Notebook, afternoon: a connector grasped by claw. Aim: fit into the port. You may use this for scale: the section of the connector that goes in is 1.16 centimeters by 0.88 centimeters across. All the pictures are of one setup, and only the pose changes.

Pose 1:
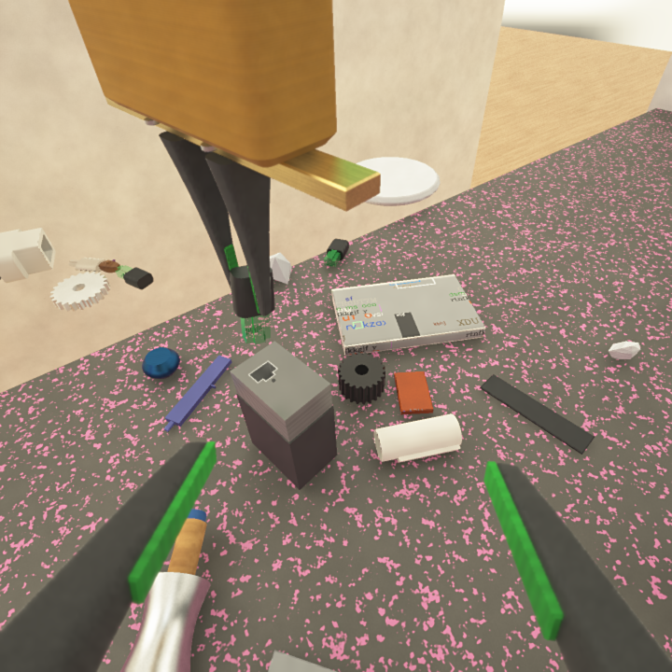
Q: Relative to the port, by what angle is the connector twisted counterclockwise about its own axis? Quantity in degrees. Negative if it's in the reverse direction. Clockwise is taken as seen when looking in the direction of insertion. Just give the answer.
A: -18
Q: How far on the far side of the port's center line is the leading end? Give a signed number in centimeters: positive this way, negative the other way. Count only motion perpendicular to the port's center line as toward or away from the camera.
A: -0.5
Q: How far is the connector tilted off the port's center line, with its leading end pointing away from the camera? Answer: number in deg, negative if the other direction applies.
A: -9
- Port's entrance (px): (263, 371)

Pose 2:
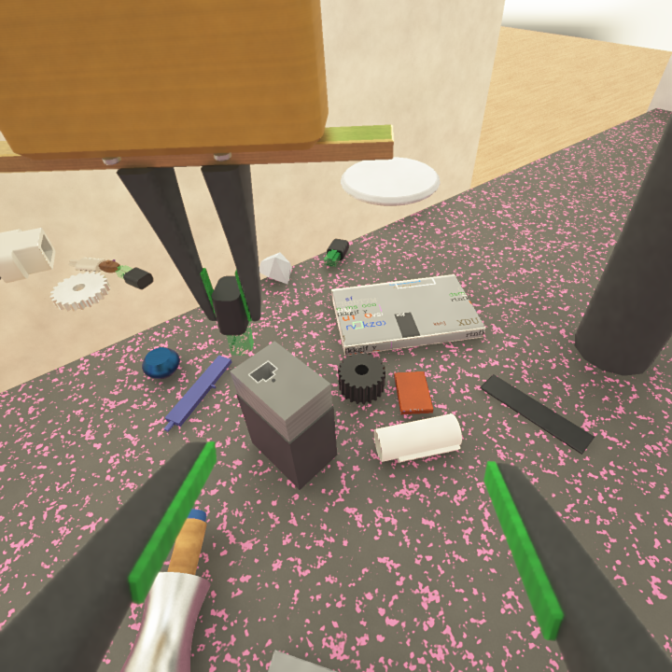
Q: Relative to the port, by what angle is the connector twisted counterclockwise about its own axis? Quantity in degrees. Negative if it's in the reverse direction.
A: +41
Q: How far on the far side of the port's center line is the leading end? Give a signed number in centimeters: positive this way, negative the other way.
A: -0.5
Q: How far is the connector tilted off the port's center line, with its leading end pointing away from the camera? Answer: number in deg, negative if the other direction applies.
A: 0
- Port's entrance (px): (263, 371)

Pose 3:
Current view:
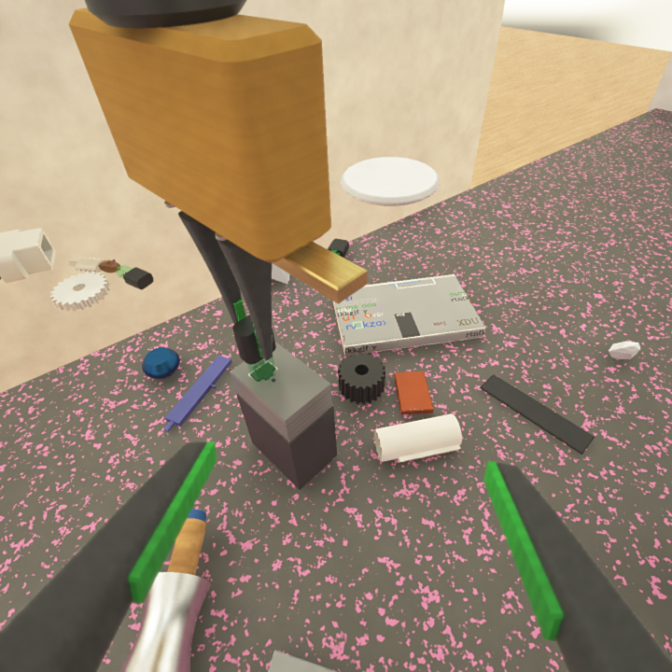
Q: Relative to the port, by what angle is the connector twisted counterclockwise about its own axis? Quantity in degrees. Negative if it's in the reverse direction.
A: 0
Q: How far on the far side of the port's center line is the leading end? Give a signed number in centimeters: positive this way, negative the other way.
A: 0.0
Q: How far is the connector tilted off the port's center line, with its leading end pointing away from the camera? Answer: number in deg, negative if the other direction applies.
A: 0
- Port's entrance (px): (263, 371)

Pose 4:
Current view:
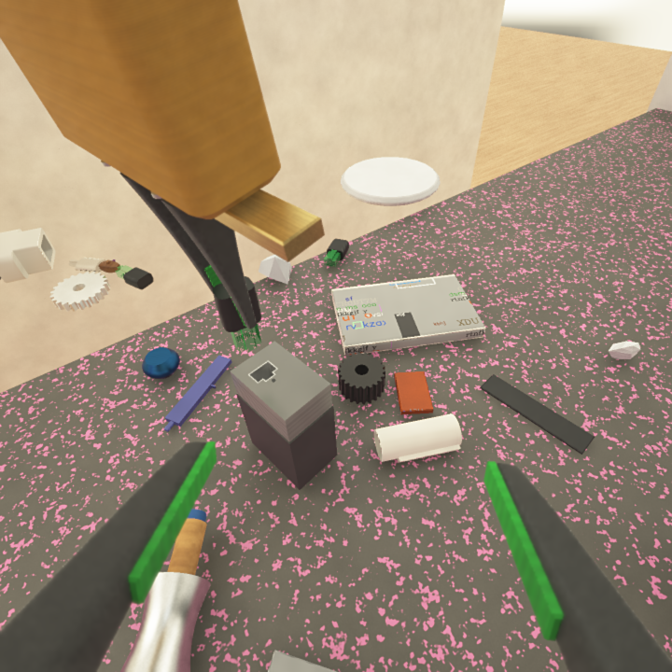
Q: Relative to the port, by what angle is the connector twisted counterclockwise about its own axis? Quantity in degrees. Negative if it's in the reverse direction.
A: -14
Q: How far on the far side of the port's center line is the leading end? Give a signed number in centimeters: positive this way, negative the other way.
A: 0.0
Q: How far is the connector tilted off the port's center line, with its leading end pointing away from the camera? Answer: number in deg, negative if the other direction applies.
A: 0
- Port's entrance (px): (263, 371)

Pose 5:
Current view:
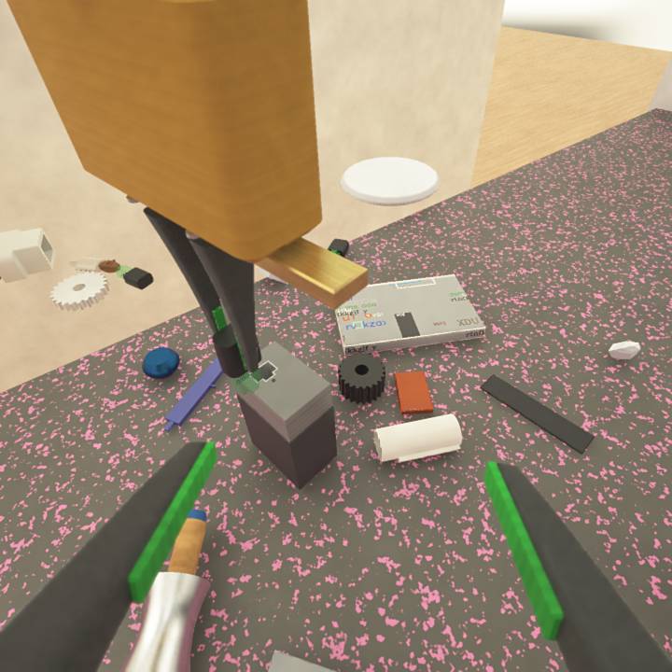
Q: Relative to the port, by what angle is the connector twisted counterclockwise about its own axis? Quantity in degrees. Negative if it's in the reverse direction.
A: +3
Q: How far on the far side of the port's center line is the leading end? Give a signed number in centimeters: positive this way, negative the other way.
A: -1.6
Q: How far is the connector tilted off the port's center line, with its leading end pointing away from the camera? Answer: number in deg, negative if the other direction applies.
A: 0
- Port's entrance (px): (263, 371)

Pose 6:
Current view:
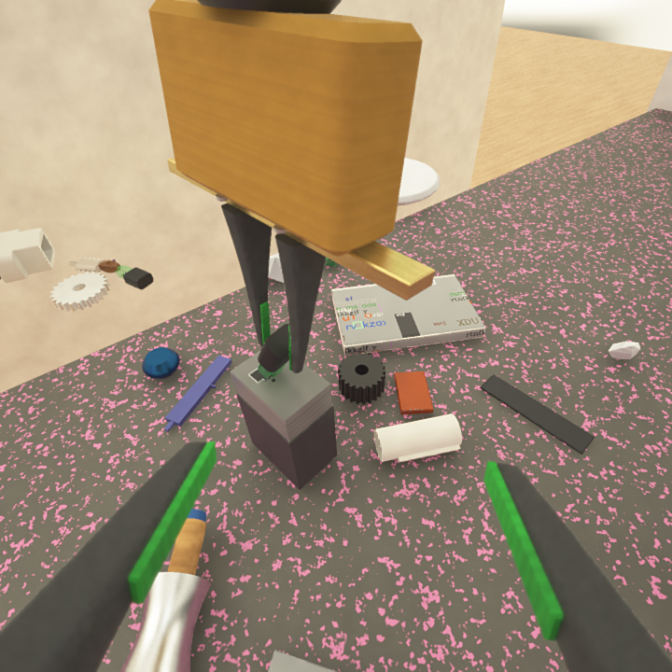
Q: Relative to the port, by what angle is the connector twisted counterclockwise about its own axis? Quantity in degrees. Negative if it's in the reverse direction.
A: +5
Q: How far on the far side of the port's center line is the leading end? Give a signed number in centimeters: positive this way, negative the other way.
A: -0.1
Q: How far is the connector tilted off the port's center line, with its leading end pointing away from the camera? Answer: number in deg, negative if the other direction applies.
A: +24
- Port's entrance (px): (263, 371)
